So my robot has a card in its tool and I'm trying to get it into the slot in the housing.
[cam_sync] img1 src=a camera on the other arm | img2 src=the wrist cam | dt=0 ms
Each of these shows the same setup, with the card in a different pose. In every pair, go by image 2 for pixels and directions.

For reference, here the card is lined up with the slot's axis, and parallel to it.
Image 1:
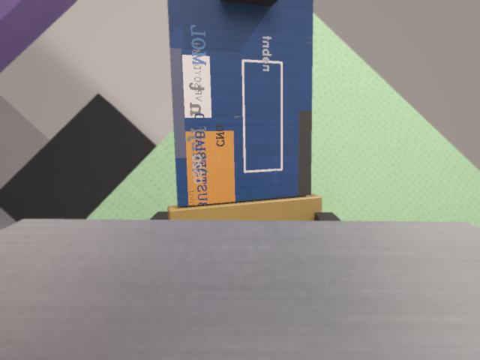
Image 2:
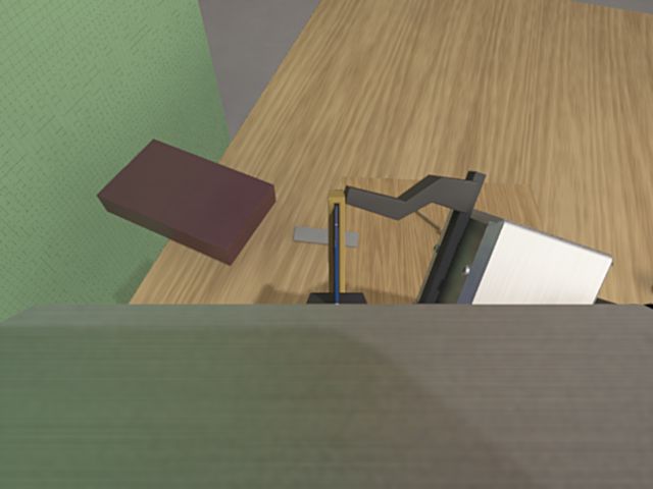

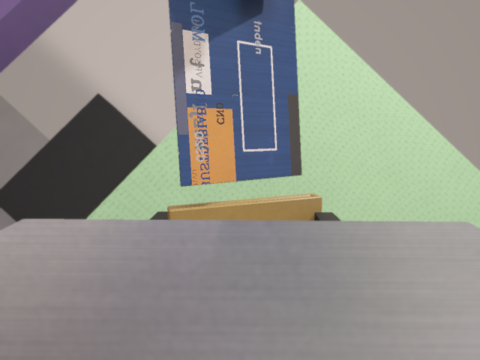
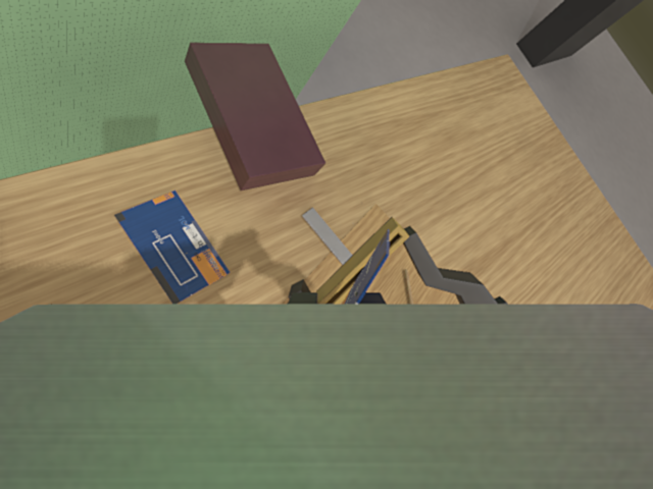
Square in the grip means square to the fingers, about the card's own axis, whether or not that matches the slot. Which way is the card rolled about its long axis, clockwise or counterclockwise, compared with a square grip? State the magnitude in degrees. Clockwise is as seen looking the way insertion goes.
clockwise, 30.9 deg
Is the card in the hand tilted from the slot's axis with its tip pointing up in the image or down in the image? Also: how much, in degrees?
down, 3.6 deg
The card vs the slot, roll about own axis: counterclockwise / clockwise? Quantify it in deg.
counterclockwise, 13.8 deg
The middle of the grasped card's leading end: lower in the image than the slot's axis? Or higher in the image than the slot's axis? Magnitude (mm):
higher, 0.2 mm
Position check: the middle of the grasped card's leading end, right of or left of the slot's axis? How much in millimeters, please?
left, 0.1 mm
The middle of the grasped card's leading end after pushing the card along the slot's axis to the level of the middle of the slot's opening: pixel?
(357, 275)
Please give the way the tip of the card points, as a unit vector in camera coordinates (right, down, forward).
[0.13, -0.10, 0.99]

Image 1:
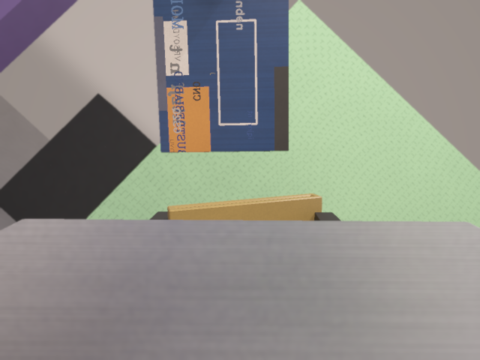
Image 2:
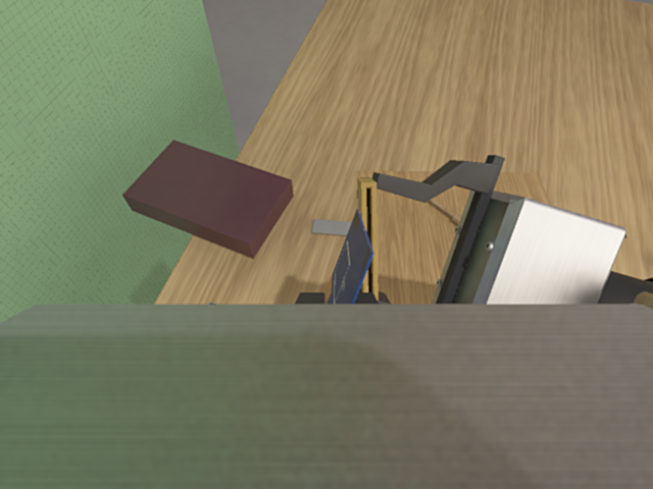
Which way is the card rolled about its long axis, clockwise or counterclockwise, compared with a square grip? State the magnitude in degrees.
clockwise, 20.2 deg
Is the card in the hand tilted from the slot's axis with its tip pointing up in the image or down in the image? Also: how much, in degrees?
down, 0.1 deg
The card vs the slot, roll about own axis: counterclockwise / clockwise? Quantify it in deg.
clockwise, 21.9 deg
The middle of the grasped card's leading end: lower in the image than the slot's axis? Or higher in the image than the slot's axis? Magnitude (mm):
lower, 5.6 mm
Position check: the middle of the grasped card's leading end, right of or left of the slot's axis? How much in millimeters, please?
left, 16.2 mm
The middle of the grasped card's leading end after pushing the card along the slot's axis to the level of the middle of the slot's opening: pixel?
(336, 254)
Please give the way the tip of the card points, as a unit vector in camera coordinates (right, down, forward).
[0.01, -0.20, 0.98]

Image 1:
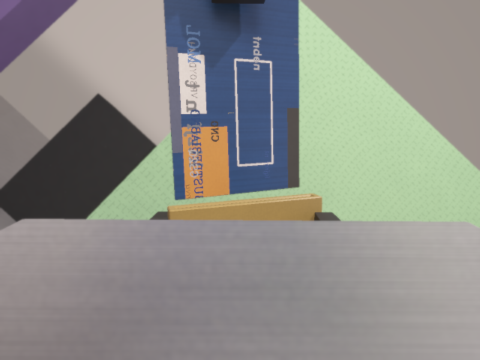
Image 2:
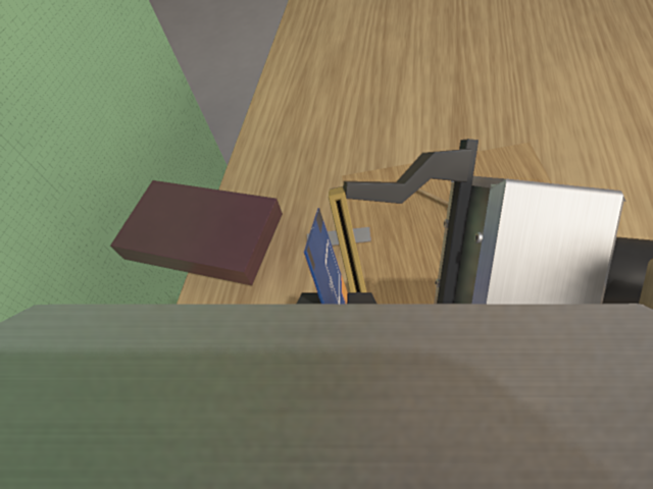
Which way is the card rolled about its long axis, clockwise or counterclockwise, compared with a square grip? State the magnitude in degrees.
counterclockwise, 17.5 deg
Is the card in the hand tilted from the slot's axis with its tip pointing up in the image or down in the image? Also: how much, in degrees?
up, 0.4 deg
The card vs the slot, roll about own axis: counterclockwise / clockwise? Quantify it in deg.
counterclockwise, 5.0 deg
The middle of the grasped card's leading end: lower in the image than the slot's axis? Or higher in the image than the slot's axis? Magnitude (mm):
lower, 2.0 mm
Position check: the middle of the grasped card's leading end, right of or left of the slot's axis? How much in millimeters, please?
left, 6.4 mm
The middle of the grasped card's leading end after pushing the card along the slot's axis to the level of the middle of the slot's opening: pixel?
(336, 262)
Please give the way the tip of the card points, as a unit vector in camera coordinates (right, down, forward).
[0.01, -0.20, 0.98]
